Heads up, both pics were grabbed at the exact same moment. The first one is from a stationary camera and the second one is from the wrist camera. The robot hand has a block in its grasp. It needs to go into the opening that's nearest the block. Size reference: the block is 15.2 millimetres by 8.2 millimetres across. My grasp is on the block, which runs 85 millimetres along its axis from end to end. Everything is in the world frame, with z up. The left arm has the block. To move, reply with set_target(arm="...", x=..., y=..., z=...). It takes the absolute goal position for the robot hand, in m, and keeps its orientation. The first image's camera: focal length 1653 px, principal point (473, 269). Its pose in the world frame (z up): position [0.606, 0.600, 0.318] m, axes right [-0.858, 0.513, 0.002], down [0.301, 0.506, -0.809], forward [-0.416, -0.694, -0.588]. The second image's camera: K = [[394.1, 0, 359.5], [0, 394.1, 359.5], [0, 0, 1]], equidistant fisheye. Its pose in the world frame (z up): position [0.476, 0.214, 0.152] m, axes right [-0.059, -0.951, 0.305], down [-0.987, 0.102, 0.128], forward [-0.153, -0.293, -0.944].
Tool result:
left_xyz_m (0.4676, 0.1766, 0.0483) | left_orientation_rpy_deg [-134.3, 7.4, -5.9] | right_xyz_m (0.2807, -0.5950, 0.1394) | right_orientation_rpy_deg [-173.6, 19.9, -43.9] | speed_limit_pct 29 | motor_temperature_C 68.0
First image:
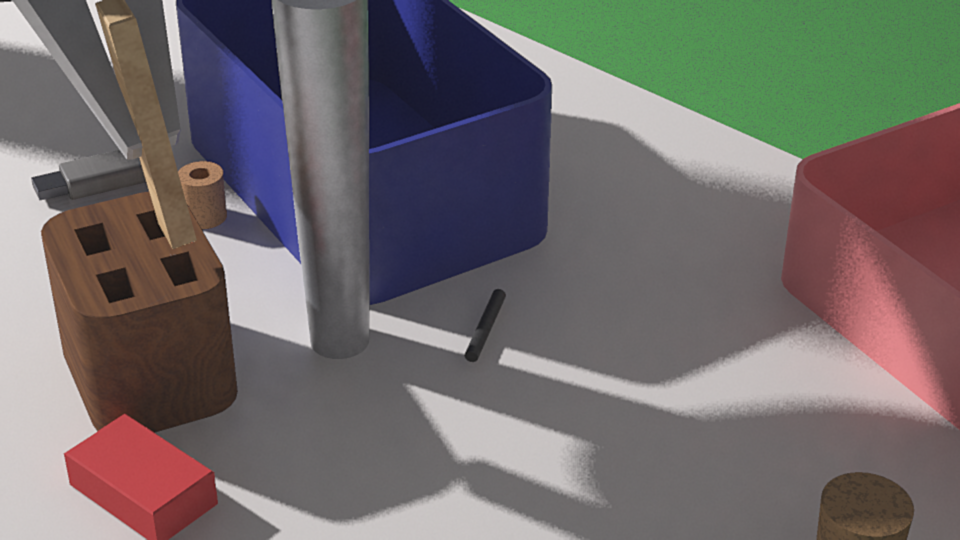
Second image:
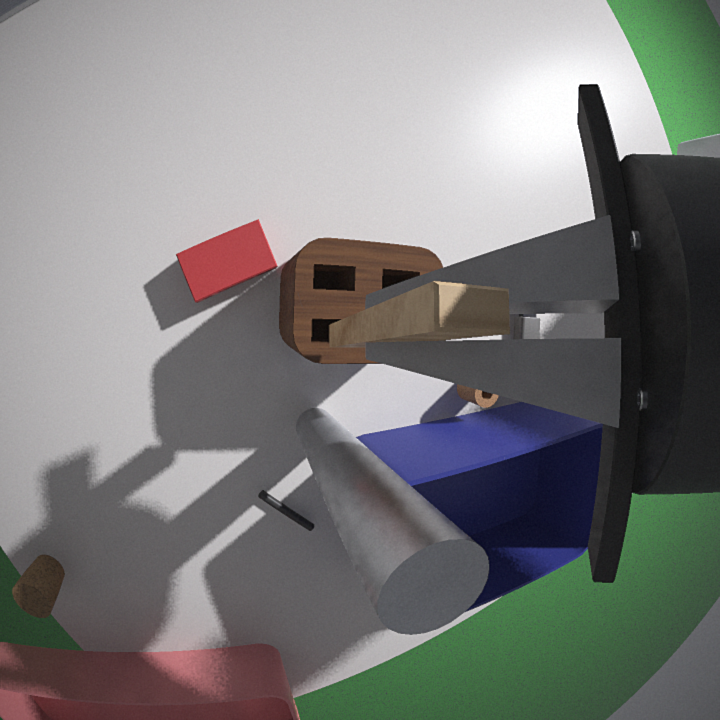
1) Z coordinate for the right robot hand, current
0.1394 m
